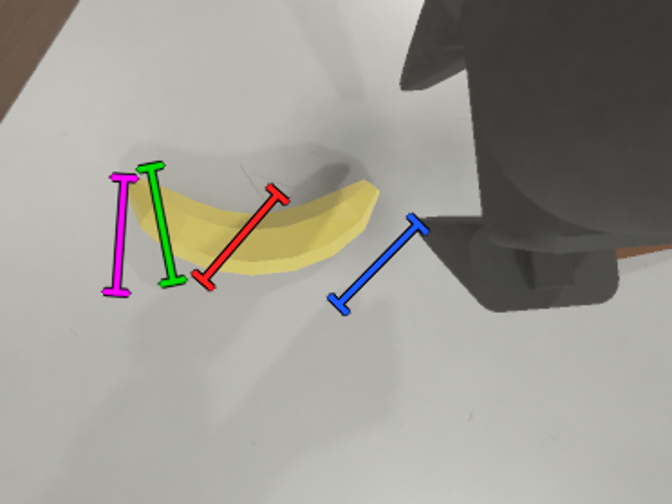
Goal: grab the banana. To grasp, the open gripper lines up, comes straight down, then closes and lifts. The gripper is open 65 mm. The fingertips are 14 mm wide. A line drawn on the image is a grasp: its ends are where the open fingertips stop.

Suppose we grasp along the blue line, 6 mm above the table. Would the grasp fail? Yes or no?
Yes
